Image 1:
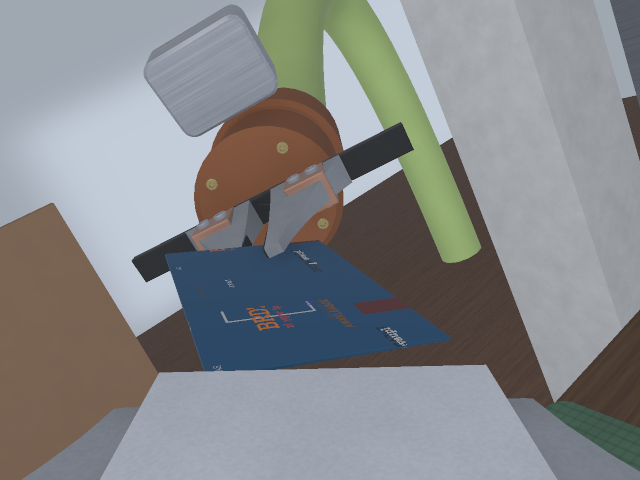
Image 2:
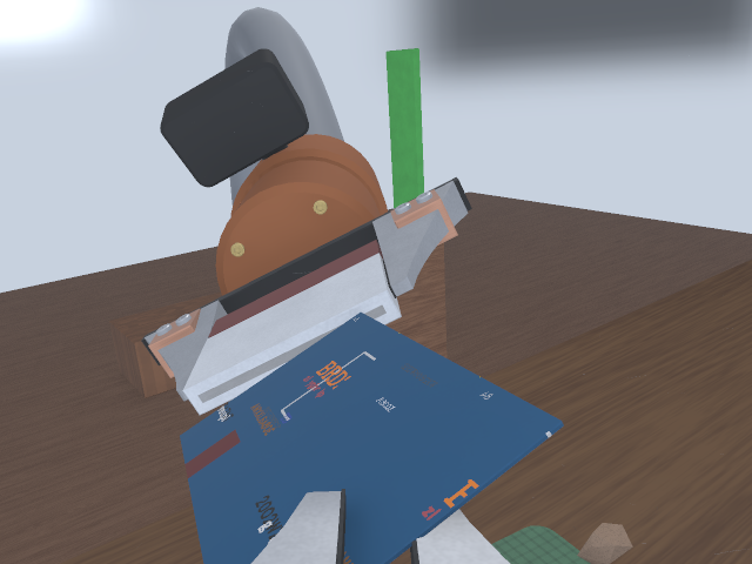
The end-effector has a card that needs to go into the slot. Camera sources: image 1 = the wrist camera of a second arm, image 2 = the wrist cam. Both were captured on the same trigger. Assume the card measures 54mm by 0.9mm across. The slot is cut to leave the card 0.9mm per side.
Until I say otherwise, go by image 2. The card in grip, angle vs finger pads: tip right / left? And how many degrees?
Left, 20°
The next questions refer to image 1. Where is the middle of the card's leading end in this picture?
(338, 357)
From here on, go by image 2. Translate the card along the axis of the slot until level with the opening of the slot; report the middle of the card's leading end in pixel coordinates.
(277, 356)
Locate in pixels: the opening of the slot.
(290, 355)
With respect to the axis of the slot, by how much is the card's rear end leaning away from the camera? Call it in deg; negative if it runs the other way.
-13
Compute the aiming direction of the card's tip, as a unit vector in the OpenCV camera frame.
[-0.34, -0.15, 0.93]
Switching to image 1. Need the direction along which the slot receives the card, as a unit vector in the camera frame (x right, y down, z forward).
[0.00, 0.28, -0.96]
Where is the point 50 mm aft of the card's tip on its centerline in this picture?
(273, 280)
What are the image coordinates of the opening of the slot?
(322, 387)
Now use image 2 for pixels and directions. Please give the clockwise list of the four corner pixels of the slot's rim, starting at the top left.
(197, 395), (382, 304), (386, 313), (202, 403)
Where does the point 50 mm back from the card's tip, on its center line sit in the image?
(329, 445)
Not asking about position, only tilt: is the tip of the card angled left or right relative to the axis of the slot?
Left
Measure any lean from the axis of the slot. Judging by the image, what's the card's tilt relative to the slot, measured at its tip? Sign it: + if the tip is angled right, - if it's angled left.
-15°
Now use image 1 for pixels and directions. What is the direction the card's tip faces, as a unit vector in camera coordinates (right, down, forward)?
[0.34, 0.27, -0.90]
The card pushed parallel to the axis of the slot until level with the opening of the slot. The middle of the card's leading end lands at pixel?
(340, 381)
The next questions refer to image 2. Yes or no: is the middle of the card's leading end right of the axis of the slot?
No
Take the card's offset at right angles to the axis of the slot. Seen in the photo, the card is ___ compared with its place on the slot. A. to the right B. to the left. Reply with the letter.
B
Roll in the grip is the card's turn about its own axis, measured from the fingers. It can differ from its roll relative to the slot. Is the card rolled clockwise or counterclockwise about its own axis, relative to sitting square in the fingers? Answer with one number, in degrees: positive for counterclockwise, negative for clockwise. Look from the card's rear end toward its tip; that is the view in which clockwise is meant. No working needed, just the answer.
29
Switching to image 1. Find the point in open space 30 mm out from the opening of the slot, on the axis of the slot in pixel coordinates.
(321, 324)
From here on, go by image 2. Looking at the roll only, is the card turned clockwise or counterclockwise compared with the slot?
Counterclockwise
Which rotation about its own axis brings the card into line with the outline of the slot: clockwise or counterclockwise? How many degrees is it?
Clockwise, 2°
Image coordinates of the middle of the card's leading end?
(274, 372)
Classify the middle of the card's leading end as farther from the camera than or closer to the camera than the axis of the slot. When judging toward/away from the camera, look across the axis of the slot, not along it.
Farther
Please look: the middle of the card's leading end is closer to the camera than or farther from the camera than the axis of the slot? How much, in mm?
Farther, 1.1 mm
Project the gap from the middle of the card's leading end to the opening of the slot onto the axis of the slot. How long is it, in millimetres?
9.7 mm
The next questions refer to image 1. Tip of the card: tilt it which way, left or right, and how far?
20° to the left
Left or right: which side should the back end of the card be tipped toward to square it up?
Right
